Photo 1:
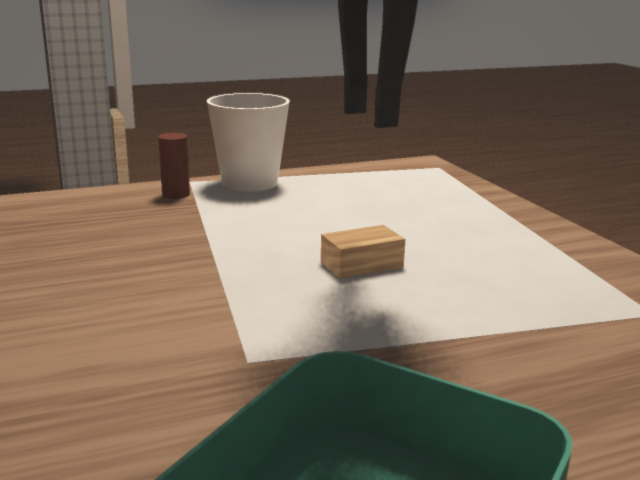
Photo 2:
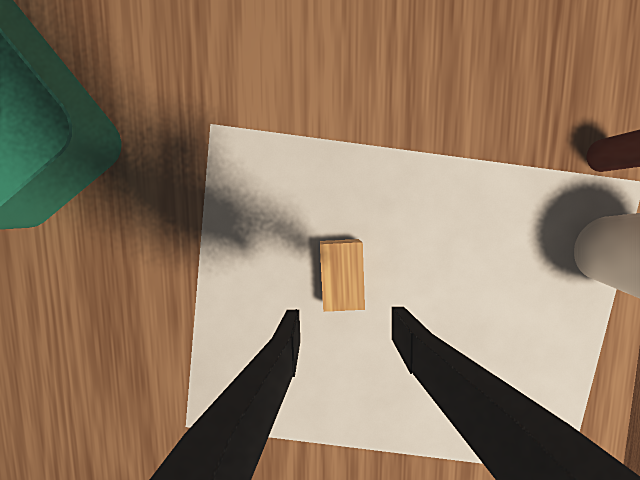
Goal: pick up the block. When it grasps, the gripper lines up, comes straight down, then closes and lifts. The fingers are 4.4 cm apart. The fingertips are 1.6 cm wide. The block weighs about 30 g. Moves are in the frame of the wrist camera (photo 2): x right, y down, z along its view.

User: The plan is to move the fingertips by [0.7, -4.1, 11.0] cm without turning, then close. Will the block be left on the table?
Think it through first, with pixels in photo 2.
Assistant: Open fingertips: [316, 240] and [366, 238]
Their height above the table: 0.7 cm
Way in: clear.
The fingers overlap it by 1.8 cm from their tips.
Width at the pads: 3.4 cm
Once gripped, the pads press on it head-on.
Weight: about 30 g
Center of mass: [341, 274], 2.7 cm horizontally from the middle of where it's gripped
The pads can hold that.
Answer: No

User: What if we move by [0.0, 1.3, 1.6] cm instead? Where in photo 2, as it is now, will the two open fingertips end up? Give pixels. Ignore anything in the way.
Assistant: [302, 340] and [383, 338]

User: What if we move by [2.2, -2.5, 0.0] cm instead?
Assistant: [345, 273] and [437, 270]

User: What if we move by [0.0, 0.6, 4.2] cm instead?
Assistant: [304, 313] and [373, 311]

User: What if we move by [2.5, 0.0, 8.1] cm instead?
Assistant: [339, 292] and [395, 290]
